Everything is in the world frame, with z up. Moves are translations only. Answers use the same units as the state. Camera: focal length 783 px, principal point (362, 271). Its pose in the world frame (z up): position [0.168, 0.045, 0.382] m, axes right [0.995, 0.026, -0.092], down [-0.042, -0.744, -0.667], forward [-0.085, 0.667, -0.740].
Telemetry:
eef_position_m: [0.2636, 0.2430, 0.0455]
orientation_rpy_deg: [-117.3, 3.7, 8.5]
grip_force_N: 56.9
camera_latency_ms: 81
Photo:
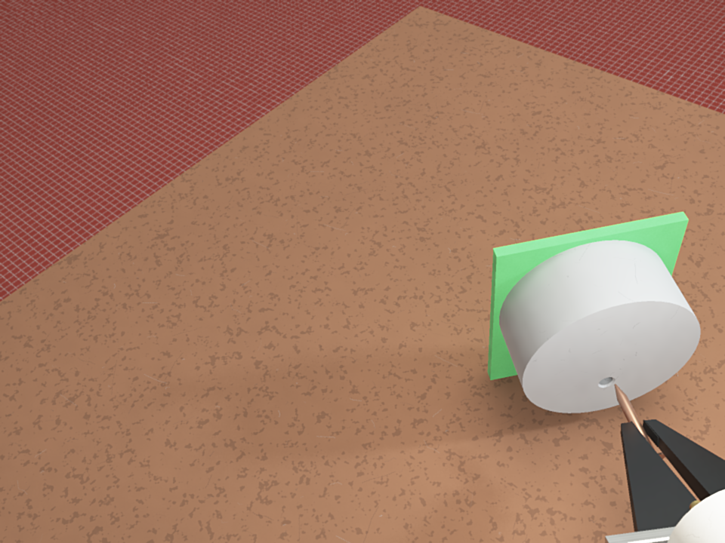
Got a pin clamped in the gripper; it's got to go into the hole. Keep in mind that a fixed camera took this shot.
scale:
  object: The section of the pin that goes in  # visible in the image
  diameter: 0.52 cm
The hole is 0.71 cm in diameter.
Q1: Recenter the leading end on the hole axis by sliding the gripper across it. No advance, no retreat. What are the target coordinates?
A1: [0.2636, 0.2430, 0.0362]
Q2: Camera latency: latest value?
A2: 81 ms
